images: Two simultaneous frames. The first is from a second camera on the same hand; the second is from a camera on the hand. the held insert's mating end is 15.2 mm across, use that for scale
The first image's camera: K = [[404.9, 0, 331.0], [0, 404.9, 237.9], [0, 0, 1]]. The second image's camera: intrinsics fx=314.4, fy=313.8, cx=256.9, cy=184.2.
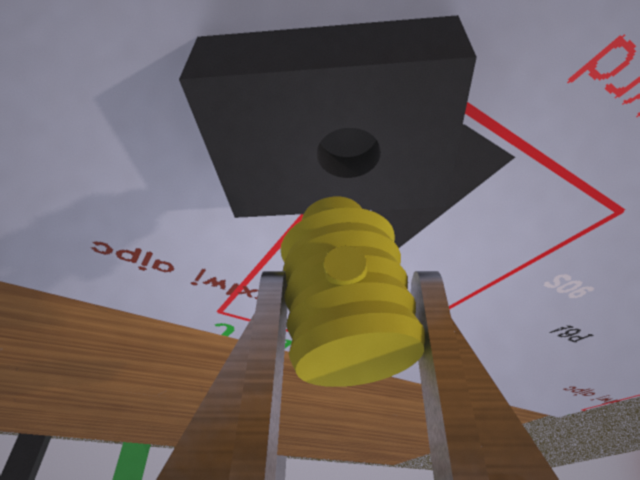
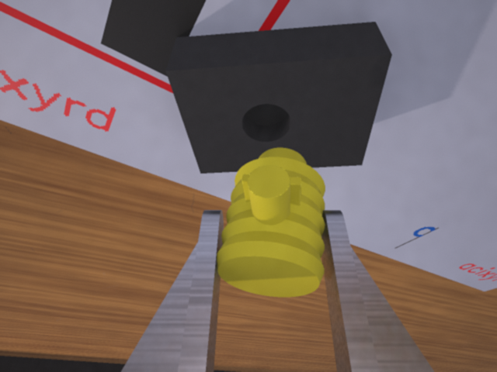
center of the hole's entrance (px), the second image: [266, 124]

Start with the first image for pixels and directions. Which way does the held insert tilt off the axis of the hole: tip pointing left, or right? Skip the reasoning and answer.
left

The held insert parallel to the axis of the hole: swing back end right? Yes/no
no
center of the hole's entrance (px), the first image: [348, 154]
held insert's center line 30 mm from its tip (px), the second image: [270, 253]

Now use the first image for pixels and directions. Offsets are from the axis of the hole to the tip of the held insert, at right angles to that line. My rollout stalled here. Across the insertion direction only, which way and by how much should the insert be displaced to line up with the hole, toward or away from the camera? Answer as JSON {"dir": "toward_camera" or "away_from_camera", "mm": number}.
{"dir": "toward_camera", "mm": 1.9}
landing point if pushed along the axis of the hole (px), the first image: [332, 160]
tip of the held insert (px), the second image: [282, 164]
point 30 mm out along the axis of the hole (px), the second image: [268, 191]
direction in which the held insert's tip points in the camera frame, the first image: [-0.14, -0.77, 0.62]
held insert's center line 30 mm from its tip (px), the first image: [354, 330]
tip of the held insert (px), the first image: [332, 217]
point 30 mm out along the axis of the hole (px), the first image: [352, 242]
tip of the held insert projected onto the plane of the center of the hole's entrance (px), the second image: [279, 119]
